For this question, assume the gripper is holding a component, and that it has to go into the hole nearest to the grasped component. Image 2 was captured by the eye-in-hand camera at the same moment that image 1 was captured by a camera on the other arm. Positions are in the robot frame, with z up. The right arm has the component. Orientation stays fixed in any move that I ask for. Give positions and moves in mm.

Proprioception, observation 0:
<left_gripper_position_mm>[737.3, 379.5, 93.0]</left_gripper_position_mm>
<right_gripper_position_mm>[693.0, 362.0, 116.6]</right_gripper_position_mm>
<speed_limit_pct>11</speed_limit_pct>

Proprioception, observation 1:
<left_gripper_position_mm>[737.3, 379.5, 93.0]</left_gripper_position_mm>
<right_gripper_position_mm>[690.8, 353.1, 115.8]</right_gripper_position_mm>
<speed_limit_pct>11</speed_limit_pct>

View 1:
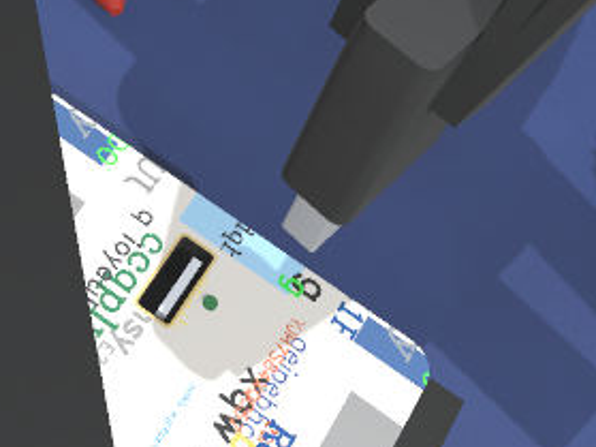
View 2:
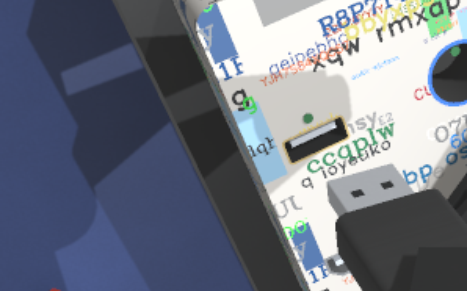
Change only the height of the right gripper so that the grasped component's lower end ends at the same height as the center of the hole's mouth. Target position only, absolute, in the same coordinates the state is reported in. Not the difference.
[690.8, 353.1, 82.1]
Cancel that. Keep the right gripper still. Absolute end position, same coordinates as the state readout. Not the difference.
[690.8, 353.1, 115.8]
